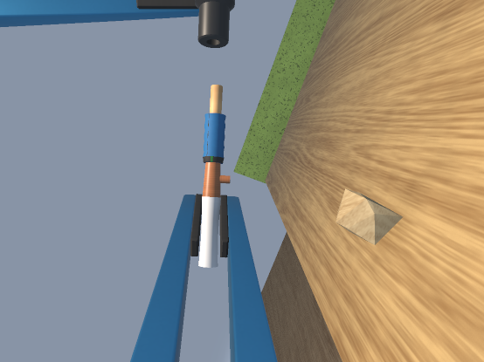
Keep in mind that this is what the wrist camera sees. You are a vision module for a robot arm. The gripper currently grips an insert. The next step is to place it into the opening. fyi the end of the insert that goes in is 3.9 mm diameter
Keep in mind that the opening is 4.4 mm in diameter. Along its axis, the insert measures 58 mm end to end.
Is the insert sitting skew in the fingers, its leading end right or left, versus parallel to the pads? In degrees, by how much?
right, 1 degree
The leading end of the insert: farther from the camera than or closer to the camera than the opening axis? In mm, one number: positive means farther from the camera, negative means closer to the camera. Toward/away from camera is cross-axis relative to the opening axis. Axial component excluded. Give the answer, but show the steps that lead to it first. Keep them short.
Leading end at (216,86), opening at (213,42)
Gap along the axis ≈ 14.3 mm
Pushed straight in, it lands at (218,41)
Its miss has a component of 1.4 px closer to the camera
Scale that way ≈ 1.31 px/mm
Offset = 1.4 / 1.31 = 1.1 mm
Final answer: -1.1
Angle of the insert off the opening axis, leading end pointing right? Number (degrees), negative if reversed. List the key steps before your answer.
Leading end at (216,86)
50 mm back along its center line: (209,240)
If it were straight, that would be at (210,240)
The difference has a component of 1.4 px left
At about 3.05 px/mm, that's 1.4 / 3.05 = 0.5 mm
Its tail end leans asin(0.5 / 50) = 1° that way, so its leading end points right
Final answer: +1
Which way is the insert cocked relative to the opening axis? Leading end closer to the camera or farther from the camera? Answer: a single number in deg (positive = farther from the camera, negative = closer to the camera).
0
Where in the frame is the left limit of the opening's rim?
(206,41)
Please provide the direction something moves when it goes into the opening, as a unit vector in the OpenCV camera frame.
[0.04, -1.00, -0.04]
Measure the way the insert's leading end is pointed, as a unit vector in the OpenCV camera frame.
[0.05, -1.00, -0.04]
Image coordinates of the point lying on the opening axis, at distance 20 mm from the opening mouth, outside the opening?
(210,104)
